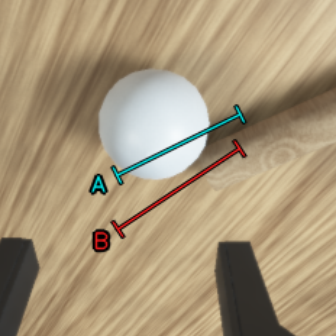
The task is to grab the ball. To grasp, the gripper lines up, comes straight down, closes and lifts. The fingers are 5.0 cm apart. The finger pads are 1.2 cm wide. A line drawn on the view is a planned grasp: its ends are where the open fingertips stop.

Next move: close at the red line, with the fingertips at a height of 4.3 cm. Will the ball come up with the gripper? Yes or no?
No
